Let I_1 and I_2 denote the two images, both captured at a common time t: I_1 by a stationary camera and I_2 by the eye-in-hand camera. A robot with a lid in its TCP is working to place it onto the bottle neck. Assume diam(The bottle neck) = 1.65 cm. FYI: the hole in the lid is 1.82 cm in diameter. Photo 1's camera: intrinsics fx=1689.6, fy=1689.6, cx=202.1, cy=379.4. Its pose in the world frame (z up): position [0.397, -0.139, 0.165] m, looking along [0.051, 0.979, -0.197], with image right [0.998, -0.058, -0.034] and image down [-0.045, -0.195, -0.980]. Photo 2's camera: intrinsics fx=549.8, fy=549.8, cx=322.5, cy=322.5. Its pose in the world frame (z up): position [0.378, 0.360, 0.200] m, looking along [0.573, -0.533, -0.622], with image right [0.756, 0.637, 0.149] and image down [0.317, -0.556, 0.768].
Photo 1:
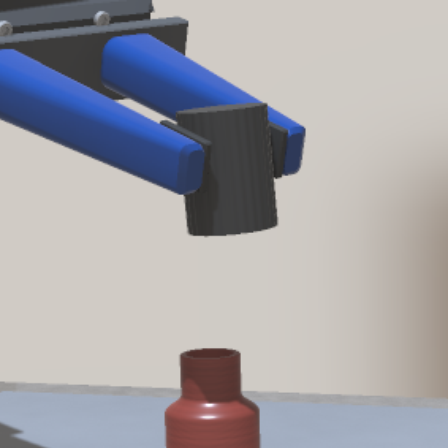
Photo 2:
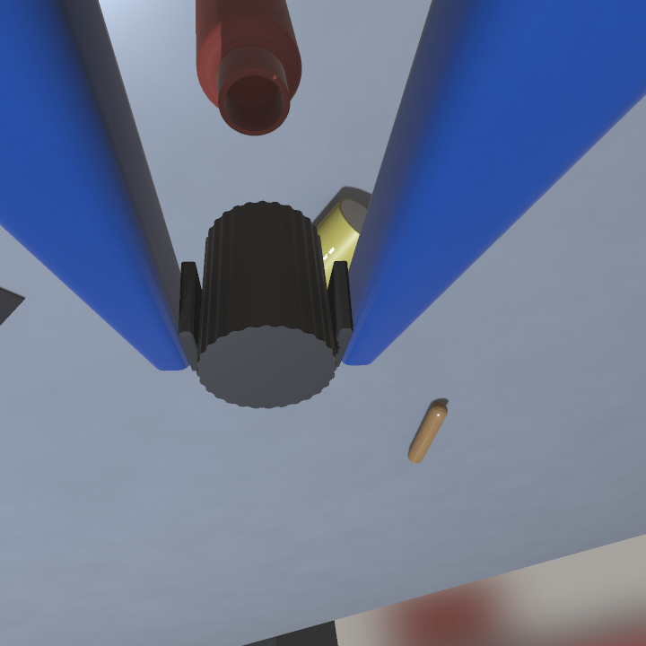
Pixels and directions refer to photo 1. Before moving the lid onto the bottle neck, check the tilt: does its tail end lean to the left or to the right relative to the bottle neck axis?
left

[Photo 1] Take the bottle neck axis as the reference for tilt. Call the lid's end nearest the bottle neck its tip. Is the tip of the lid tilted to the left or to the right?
The tip is tilted to the right.

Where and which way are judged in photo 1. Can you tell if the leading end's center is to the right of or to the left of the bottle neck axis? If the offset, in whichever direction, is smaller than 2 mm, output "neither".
right

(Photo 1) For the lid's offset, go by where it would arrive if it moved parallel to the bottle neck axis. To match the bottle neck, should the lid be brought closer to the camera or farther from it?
Farther

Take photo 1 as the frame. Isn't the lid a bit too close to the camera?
Yes
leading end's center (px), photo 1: (232, 228)
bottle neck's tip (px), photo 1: (210, 353)
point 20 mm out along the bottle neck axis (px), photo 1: (207, 280)
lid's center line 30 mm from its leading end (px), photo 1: (221, 113)
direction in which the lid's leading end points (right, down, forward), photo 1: [0.10, 0.97, 0.22]
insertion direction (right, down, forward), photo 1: [0.03, 0.98, 0.20]
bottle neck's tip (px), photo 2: (254, 104)
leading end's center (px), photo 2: (264, 247)
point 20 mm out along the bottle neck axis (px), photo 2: (261, 154)
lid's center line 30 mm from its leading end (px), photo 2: (267, 364)
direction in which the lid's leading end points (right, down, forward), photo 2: [-0.09, -0.75, 0.65]
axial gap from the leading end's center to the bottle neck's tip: 34.7 mm
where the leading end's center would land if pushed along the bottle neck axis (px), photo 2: (252, 151)
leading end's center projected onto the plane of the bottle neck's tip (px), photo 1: (236, 359)

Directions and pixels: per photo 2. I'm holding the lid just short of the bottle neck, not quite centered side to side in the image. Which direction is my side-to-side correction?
Rightward.

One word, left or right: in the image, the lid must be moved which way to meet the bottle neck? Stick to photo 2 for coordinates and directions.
right
